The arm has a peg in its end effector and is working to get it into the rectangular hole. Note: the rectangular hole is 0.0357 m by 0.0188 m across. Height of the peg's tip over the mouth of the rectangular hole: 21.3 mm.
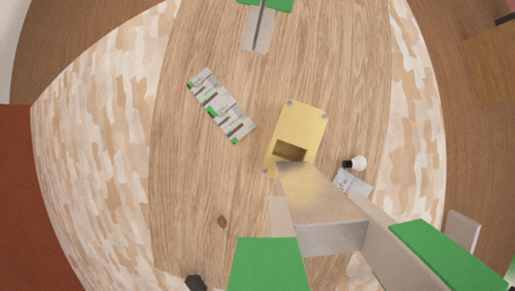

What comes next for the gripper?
Tilt the peg's tail end 3 degrees left and 2 degrees up in the image, pivoting on its tip. Roll it 19 degrees clockwise, as seen from its tail end. Shift the peg 0.8 mm left and 15.7 mm up in the image. Then slide it straight in.
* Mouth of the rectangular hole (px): [289, 152]
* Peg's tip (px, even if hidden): [291, 169]
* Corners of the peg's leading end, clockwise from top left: [275, 161], [307, 161], [307, 177], [275, 177]
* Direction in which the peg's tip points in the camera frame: [0.02, -0.13, 0.99]
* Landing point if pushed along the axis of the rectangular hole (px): [290, 165]
